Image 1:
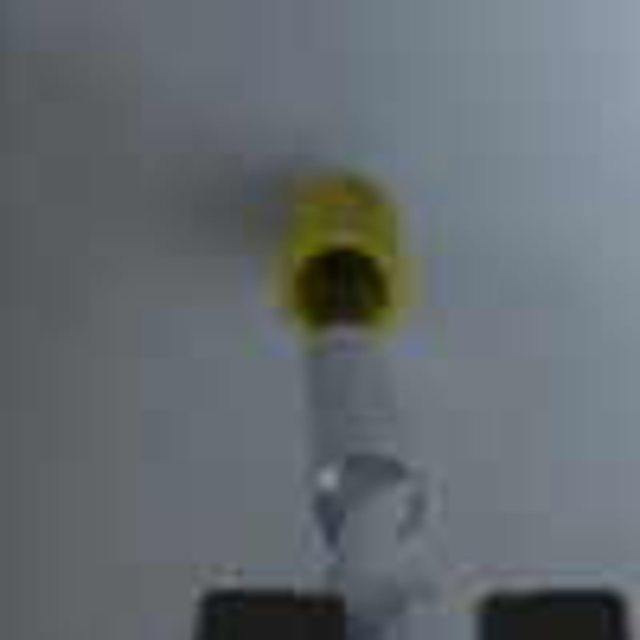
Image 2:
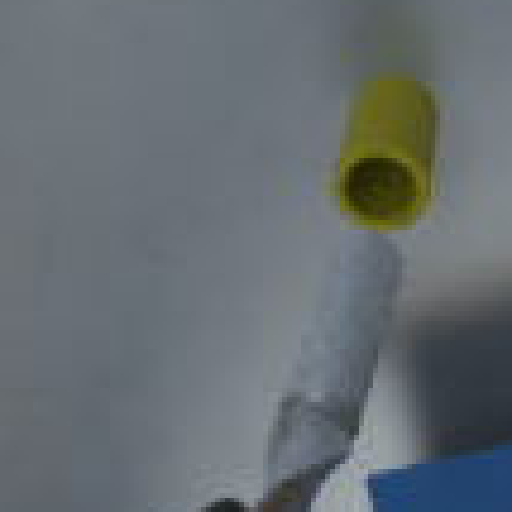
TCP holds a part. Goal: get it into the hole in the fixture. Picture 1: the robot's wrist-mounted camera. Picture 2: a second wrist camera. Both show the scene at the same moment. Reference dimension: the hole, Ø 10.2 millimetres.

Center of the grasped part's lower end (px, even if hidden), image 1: (344, 363)
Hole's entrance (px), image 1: (340, 291)
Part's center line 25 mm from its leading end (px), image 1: (358, 450)
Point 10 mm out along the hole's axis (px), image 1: (340, 320)
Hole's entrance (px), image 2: (380, 190)
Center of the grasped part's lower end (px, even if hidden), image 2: (370, 259)
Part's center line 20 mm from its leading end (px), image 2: (344, 340)
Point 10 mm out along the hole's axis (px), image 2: (373, 224)
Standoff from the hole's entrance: 20.8 mm
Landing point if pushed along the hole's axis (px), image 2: (383, 185)
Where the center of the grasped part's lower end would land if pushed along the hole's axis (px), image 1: (344, 298)

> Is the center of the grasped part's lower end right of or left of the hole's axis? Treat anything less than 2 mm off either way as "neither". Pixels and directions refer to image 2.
neither

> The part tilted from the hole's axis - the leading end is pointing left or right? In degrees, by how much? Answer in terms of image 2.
3° right

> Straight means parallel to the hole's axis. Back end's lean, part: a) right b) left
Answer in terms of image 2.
b
